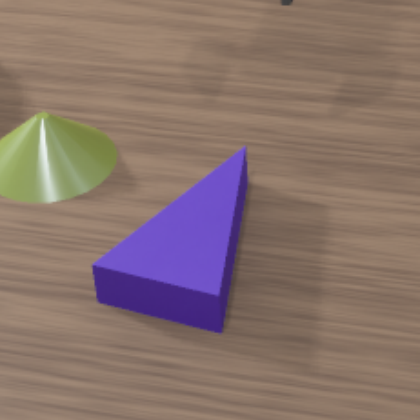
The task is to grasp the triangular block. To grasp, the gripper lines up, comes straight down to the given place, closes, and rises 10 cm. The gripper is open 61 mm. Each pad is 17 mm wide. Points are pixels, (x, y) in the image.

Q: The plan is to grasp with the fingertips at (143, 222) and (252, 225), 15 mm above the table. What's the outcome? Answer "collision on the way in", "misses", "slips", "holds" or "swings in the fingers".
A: holds
